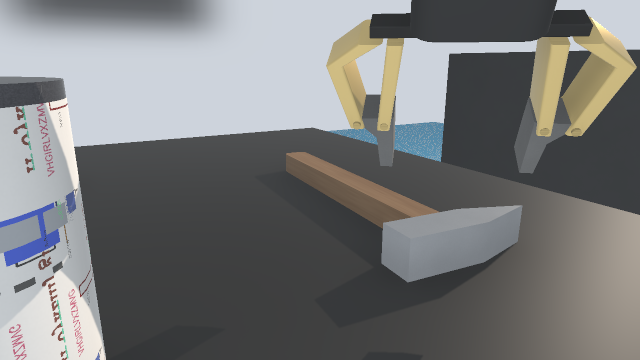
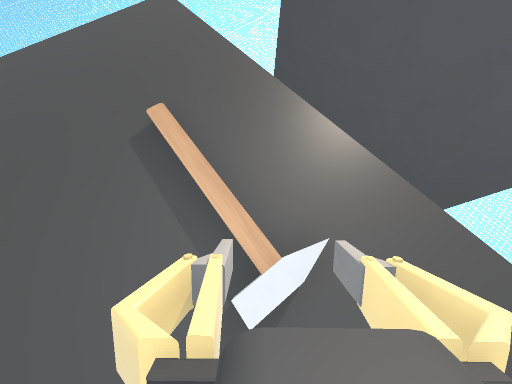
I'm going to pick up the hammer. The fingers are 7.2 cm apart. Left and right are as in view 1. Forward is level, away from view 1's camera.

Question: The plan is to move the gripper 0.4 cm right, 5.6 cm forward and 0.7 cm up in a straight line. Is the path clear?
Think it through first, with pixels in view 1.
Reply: Path of the gripper's tip: (453, 156) to (437, 130)
Height above the table: 5.9 cm to 6.7 cm
Nothing is in the way.
Answer: Yes
